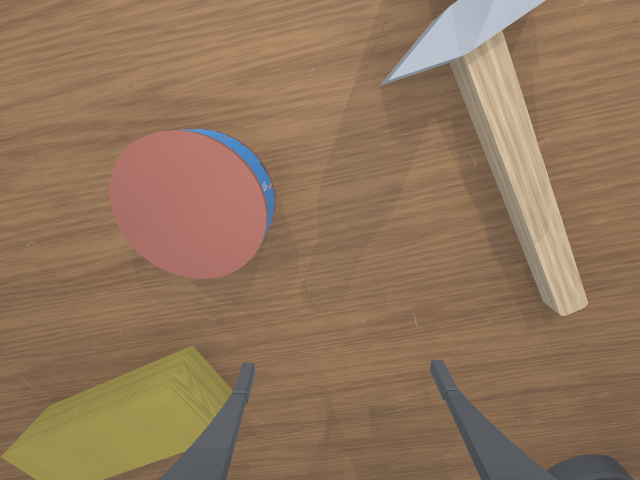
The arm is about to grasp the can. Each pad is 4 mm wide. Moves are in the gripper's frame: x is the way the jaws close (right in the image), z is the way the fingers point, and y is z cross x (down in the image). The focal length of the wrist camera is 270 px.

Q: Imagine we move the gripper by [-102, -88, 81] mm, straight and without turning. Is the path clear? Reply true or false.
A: false

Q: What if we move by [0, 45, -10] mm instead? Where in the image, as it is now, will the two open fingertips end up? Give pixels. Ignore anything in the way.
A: [260, 449] and [424, 447]

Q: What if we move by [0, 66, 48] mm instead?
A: [278, 379] and [391, 378]

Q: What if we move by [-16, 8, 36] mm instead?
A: [242, 328] and [378, 326]

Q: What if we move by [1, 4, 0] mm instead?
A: [257, 372] and [430, 370]
